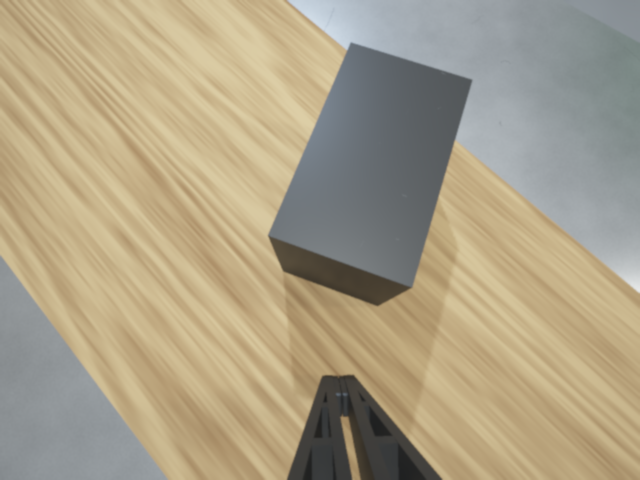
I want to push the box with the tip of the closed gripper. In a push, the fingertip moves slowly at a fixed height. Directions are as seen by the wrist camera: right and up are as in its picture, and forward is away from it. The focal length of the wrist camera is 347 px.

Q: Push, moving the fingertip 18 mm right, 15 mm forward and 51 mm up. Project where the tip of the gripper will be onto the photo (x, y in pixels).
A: (376, 254)

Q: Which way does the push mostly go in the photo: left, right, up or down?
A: up

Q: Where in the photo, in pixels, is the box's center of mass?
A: (365, 187)

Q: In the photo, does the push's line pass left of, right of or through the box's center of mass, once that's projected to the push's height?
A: Right of it

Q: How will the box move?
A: It slides, and turns counterclockwise by about 15° (seen from above).
